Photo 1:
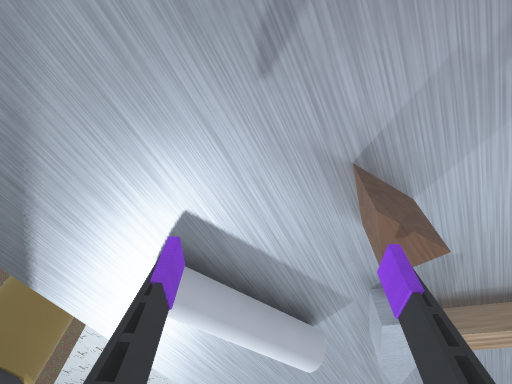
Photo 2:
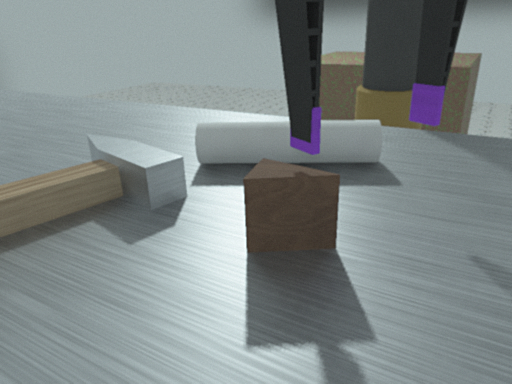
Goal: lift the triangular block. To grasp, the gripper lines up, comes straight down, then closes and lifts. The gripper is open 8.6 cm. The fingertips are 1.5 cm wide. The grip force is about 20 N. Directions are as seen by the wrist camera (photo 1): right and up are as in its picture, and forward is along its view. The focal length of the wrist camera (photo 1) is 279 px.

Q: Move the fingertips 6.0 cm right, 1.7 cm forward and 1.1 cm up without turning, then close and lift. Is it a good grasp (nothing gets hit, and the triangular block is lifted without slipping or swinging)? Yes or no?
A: Yes
